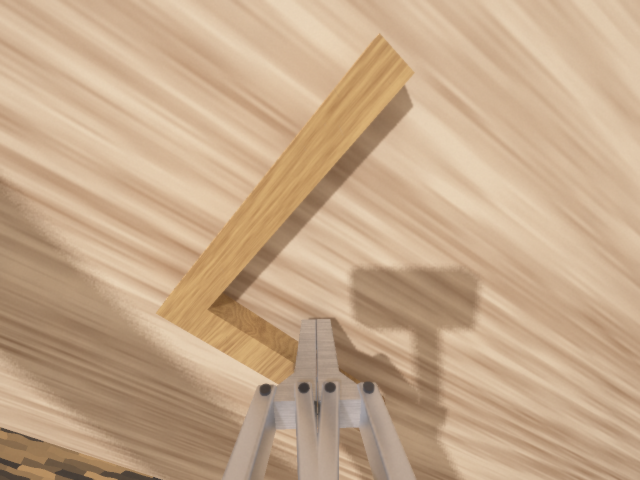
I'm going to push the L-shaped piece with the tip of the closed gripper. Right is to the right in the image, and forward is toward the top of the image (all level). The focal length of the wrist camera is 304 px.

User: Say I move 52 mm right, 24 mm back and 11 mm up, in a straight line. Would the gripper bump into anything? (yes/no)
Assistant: no

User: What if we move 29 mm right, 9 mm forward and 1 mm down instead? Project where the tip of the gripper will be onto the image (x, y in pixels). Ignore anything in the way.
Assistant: [370, 315]
